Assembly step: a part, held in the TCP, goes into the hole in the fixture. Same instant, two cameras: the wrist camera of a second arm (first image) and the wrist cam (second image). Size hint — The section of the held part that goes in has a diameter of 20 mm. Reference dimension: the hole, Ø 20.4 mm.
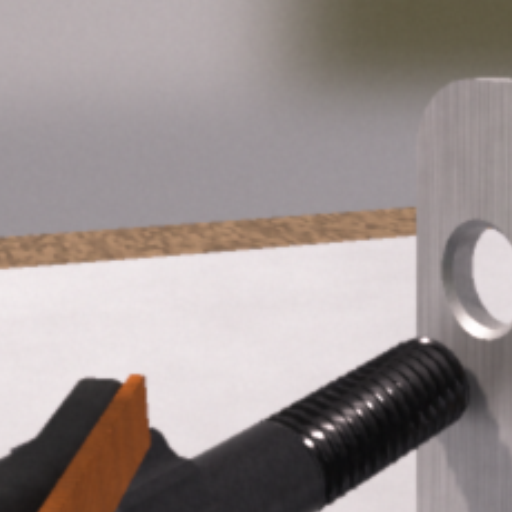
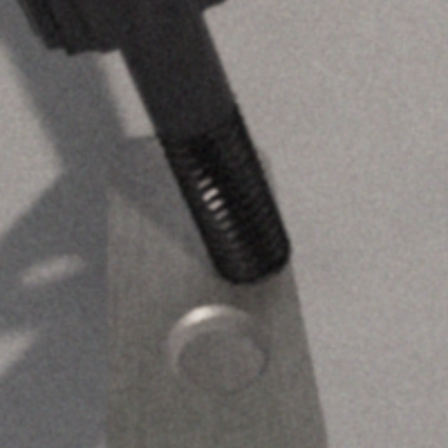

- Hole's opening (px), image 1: (481, 279)
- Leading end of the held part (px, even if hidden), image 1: (432, 380)
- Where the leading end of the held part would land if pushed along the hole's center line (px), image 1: (444, 377)
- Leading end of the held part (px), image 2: (253, 257)
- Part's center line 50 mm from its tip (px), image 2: (186, 94)
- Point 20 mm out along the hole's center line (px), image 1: (401, 295)
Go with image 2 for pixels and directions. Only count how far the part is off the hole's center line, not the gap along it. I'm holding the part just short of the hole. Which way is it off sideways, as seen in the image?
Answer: Right.
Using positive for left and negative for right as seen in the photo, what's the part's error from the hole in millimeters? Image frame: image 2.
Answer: -9.6 mm
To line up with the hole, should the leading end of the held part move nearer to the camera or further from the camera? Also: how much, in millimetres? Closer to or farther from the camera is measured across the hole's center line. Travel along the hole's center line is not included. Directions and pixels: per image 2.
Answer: Nearer, 23.2 mm
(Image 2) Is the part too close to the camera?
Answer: No.
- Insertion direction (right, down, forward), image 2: [0.14, 0.79, 0.59]
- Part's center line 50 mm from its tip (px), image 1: (266, 480)
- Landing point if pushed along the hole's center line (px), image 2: (254, 266)
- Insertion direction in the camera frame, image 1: [0.75, -0.10, 0.65]
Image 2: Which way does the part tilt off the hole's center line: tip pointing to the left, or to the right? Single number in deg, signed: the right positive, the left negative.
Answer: 14
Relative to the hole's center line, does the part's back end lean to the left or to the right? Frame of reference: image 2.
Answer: Left
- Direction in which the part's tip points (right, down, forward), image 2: [0.37, 0.81, 0.46]
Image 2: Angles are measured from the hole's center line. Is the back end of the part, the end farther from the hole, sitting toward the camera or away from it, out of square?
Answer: Away from it
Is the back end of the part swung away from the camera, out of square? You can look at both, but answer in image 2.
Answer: Yes
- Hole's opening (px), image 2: (218, 348)
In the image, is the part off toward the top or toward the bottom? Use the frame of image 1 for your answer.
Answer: Bottom
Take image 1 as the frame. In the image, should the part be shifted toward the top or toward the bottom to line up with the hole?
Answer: Toward the top
